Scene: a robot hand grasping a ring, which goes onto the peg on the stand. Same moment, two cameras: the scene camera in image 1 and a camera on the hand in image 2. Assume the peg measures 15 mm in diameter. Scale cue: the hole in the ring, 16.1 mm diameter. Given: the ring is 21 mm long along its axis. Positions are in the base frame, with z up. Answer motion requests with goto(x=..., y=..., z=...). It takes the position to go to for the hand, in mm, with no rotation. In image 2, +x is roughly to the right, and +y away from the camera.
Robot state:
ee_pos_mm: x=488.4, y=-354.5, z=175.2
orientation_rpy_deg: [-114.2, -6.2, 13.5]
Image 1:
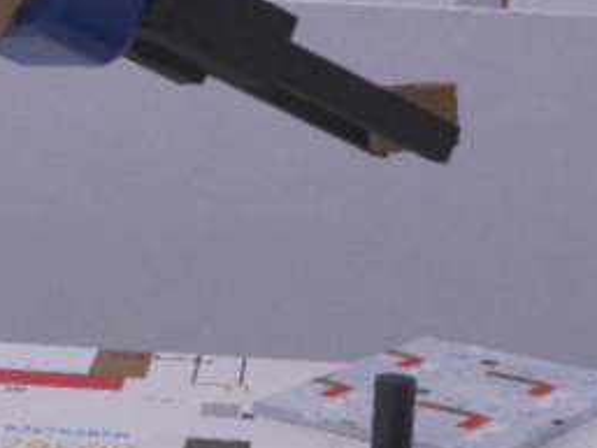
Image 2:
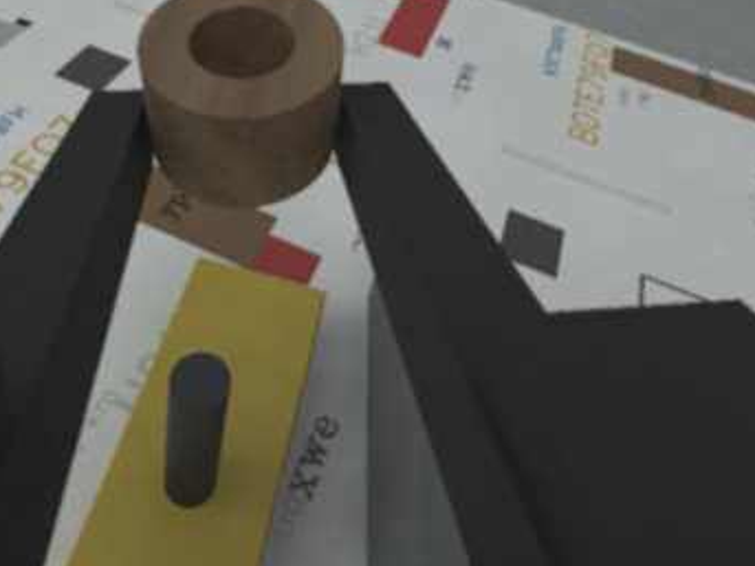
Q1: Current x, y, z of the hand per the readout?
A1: x=488.4, y=-354.5, z=175.2
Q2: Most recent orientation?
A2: [-114.2, -6.2, 13.5]
